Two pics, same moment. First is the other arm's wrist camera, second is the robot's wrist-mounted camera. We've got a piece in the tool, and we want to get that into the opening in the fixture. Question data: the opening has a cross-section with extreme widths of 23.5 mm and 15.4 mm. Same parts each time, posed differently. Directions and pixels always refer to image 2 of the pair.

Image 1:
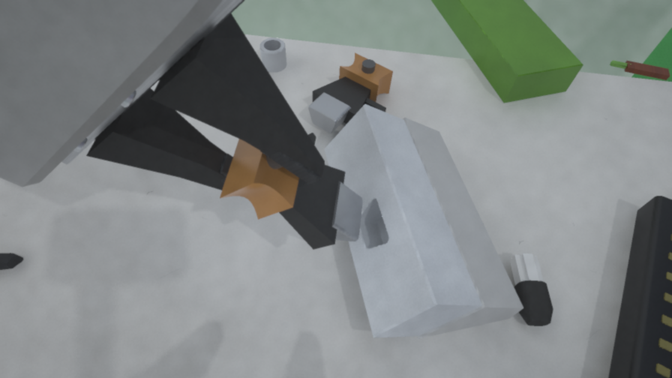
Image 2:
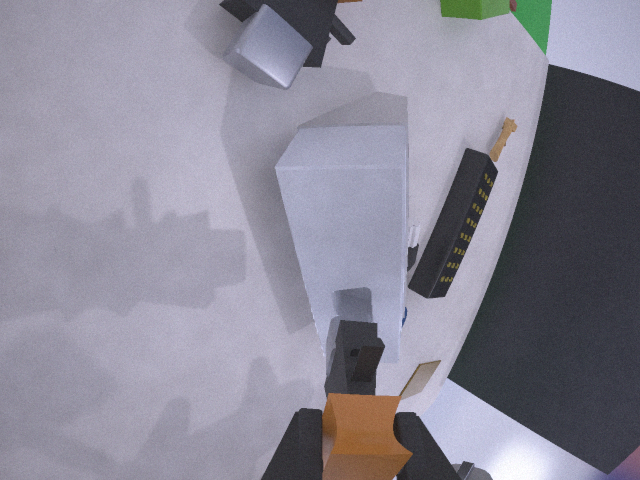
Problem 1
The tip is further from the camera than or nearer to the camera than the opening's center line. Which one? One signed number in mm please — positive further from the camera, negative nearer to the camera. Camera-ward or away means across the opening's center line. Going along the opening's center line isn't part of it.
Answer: 0

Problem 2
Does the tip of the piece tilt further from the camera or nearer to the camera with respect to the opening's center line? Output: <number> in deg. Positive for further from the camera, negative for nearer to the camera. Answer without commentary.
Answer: 14

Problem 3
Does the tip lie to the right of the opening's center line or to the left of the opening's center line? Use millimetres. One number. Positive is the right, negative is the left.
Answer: 0

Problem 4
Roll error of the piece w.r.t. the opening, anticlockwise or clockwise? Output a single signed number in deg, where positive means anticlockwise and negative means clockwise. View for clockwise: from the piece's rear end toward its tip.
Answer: -15

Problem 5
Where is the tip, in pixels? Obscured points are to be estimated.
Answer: [346, 332]

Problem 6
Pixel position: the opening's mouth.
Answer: [352, 306]

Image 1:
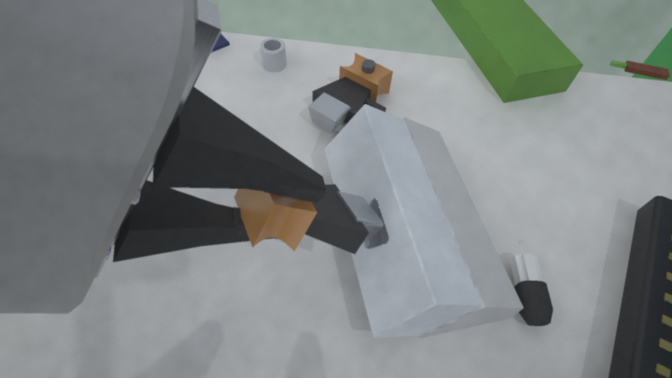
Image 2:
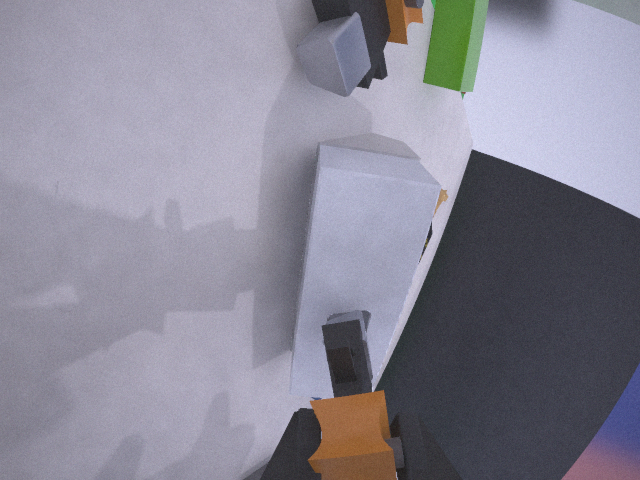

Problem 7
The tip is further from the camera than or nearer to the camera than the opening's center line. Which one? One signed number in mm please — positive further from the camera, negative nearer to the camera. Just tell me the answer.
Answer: -2

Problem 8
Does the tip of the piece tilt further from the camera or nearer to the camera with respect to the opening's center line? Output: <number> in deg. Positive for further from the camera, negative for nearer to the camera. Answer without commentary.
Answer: 0

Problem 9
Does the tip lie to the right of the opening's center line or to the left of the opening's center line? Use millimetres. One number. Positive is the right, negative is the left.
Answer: 1

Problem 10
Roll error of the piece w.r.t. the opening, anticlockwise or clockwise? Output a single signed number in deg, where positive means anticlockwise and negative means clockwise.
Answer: 20

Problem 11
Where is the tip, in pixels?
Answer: [346, 332]

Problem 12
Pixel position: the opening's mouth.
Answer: [345, 332]

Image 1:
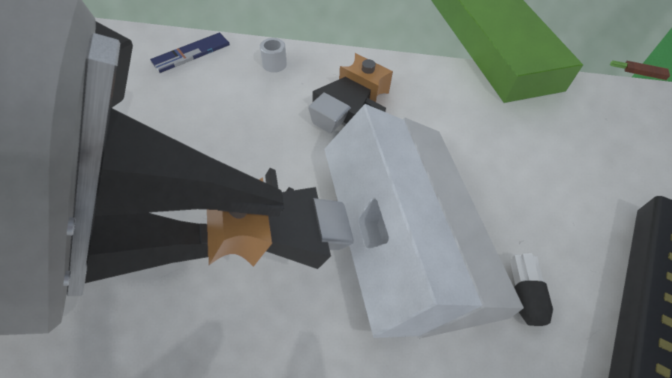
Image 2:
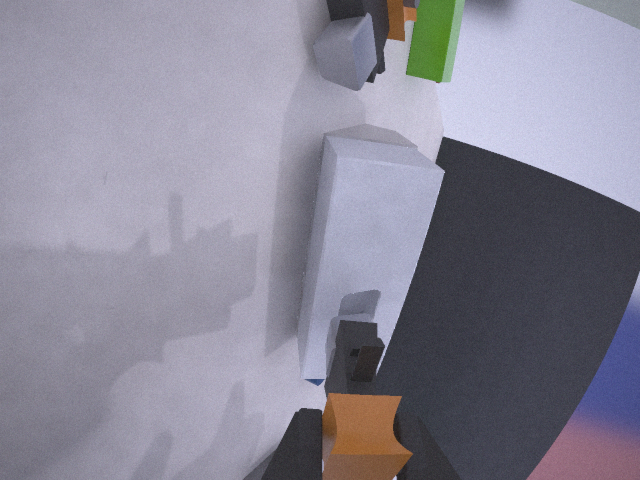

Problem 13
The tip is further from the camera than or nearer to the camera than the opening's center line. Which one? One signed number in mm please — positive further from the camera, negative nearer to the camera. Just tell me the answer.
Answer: -3

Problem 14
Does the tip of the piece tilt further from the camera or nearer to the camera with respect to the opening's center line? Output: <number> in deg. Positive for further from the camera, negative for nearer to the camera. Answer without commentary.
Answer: 3

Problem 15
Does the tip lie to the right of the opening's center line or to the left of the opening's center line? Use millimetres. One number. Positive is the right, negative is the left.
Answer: -6

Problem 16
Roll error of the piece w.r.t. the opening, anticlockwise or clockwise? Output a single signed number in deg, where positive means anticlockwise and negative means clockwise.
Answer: 0

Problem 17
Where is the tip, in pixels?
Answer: [346, 332]

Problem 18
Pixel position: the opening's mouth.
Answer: [357, 312]

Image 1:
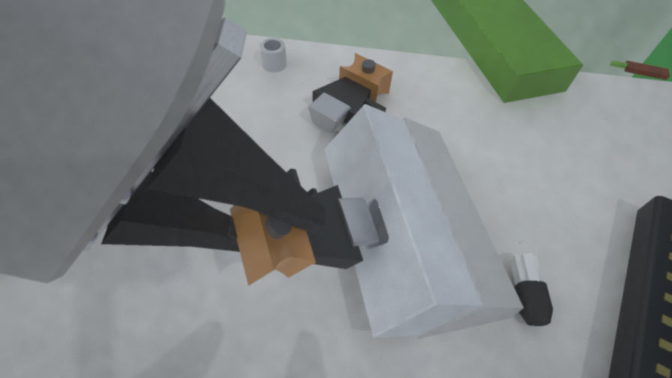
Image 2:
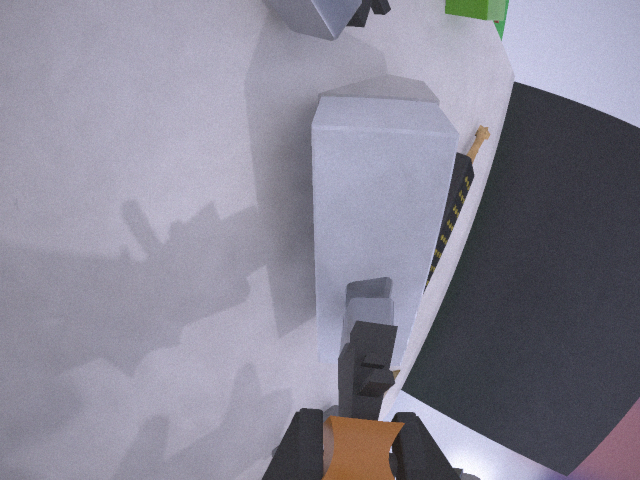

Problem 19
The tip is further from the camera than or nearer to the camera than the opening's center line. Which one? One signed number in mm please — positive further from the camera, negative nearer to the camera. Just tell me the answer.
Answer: 0

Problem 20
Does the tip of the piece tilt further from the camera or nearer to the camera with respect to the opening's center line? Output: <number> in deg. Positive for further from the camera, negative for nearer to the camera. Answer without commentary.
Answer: -12

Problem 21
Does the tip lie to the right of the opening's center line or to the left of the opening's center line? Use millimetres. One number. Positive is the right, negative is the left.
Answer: 0

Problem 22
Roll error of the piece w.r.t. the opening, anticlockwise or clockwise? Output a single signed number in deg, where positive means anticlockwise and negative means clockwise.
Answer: -8

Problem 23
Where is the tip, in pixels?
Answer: [366, 310]

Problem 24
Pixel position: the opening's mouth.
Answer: [367, 300]

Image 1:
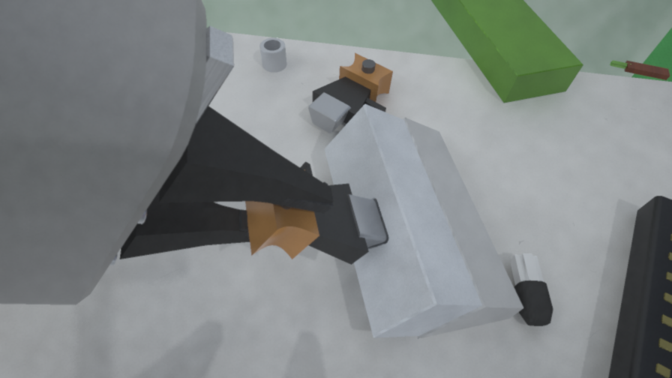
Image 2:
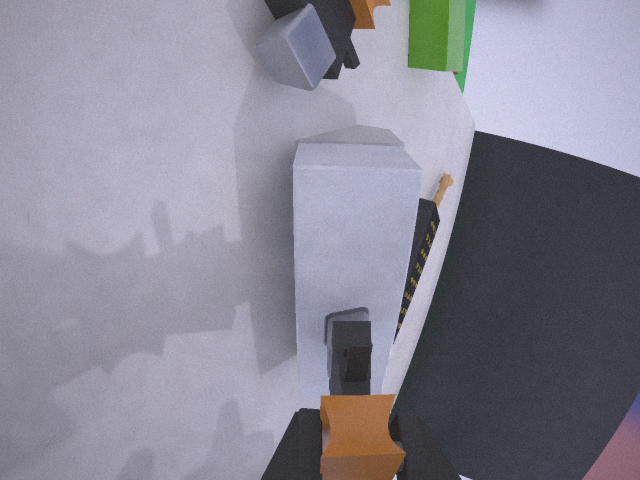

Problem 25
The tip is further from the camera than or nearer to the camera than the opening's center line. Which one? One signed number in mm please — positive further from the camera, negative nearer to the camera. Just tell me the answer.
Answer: 0

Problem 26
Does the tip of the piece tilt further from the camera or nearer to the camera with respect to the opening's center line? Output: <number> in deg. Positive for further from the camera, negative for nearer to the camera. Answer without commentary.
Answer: 0

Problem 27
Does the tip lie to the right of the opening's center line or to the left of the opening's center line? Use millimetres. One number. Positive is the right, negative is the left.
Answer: 0

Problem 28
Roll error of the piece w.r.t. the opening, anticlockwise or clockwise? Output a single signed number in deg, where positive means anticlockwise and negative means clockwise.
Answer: 0

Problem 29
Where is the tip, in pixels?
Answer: [345, 332]

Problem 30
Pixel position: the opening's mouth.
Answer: [345, 331]
